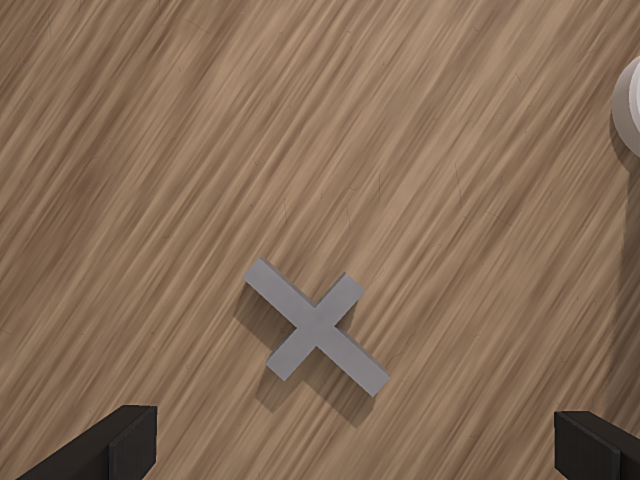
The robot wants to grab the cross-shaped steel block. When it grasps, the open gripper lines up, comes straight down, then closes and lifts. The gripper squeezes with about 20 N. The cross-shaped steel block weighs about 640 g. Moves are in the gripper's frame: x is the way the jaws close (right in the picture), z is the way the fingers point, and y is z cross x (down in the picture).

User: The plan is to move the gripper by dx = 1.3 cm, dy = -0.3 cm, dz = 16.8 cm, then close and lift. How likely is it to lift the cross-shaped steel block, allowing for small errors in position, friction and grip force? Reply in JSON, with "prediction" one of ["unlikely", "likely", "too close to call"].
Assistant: {"prediction": "too close to call"}

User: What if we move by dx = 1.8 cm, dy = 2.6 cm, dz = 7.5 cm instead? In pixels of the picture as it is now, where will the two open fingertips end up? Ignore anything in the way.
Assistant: (261, 419) and (501, 422)

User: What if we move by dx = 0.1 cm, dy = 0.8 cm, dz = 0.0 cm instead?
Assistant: (161, 463) and (558, 468)

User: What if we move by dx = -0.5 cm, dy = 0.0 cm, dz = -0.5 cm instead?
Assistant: (131, 442) and (546, 447)

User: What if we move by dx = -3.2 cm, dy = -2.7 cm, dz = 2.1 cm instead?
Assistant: (88, 321) and (418, 325)

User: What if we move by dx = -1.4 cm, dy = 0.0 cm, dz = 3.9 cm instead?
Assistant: (161, 387) and (457, 391)

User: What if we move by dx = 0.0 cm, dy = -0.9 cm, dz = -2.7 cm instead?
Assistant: (106, 447) and (626, 454)

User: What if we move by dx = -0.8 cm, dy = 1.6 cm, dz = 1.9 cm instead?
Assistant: (155, 458) and (495, 462)
